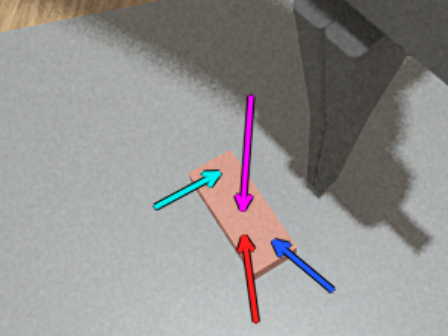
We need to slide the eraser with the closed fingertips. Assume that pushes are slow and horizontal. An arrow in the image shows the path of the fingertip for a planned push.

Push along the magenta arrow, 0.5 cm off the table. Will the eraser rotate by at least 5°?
Yes.
